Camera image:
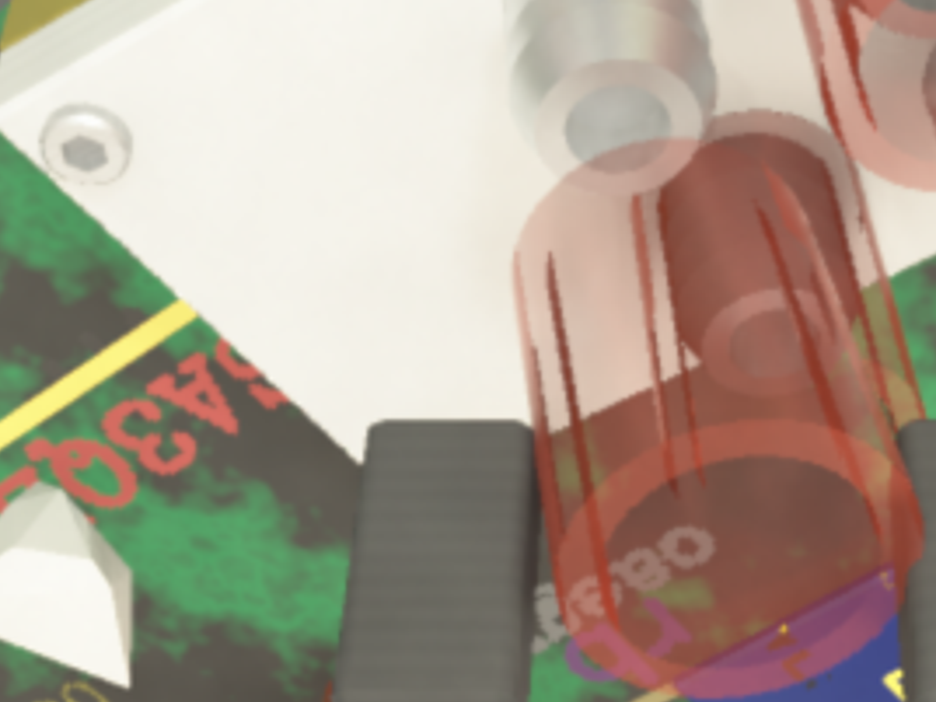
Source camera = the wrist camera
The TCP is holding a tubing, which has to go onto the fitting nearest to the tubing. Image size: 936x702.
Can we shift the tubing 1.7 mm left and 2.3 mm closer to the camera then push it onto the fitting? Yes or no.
No. Swing the tubing's back end 3.6 degrees left and 7.4 degrees farther from the camera, pivoting on its leading end. Then make that move, and slide it straight on.
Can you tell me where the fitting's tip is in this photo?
(618, 129)
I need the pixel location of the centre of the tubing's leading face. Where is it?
(662, 270)
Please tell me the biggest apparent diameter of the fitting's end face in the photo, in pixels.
168
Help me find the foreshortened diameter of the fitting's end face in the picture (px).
136
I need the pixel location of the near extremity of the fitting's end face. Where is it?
(607, 59)
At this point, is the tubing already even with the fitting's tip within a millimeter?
no
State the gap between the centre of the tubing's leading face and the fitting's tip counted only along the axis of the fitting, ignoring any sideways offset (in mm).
12.7
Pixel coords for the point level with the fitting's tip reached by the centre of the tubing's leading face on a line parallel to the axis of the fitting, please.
(645, 152)
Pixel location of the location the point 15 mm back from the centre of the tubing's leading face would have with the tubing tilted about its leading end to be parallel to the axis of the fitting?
(687, 434)
